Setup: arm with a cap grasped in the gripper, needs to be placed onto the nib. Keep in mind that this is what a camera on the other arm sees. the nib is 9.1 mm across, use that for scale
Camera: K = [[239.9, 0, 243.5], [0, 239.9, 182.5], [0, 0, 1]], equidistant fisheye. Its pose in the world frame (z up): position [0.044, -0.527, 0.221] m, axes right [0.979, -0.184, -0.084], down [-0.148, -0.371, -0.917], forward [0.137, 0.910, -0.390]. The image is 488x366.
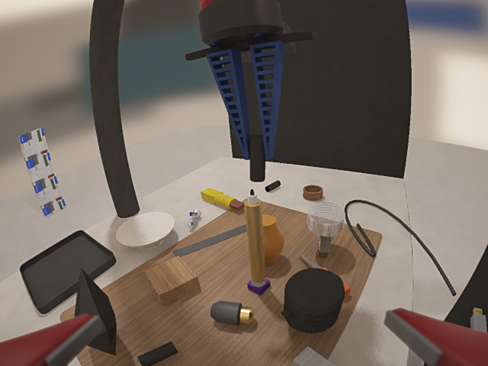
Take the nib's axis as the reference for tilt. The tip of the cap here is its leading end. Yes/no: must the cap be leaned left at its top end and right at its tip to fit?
yes
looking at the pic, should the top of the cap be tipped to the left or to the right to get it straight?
left
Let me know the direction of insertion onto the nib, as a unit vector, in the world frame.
[0.00, 0.00, -1.00]
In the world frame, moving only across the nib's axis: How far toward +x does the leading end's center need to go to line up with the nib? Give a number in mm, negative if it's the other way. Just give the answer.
-4.7
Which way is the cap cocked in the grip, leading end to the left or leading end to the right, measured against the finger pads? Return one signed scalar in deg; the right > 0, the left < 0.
-7
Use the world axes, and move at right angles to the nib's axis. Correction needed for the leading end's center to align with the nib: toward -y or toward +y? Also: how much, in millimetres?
+y, 4.3 mm
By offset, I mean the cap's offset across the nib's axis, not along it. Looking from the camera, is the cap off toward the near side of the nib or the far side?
Near side
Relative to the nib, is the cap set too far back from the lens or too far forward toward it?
Too far forward toward the lens, 3.3 mm.
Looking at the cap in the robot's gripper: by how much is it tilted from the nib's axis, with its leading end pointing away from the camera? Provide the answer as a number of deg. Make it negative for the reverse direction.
-2
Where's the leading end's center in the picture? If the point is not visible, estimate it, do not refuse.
[257, 179]
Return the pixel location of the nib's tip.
[251, 189]
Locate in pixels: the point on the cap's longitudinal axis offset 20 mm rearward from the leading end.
[257, 157]
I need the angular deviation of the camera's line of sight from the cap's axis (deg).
70 degrees
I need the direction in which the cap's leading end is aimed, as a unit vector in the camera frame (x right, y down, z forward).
[-0.01, 0.93, 0.36]
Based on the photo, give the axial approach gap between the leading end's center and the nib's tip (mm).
10.8 mm
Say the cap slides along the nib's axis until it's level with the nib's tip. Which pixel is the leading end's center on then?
[258, 190]
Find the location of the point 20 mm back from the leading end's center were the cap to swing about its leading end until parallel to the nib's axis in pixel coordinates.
[255, 157]
